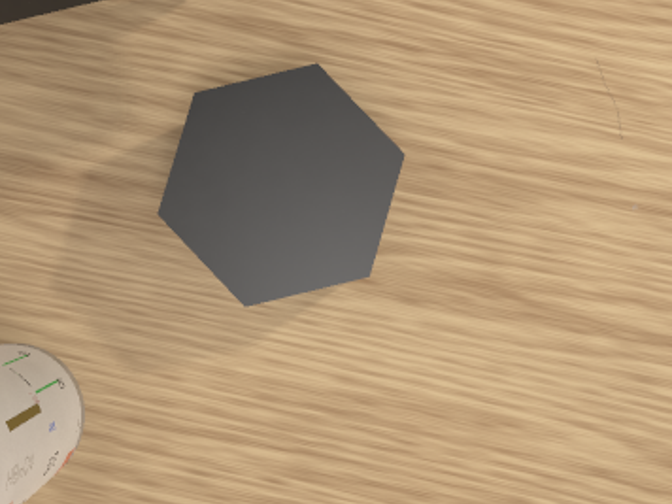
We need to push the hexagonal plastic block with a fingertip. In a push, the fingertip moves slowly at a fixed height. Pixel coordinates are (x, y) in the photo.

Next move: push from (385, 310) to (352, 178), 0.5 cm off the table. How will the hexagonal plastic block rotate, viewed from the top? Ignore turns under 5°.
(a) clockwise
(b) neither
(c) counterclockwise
c
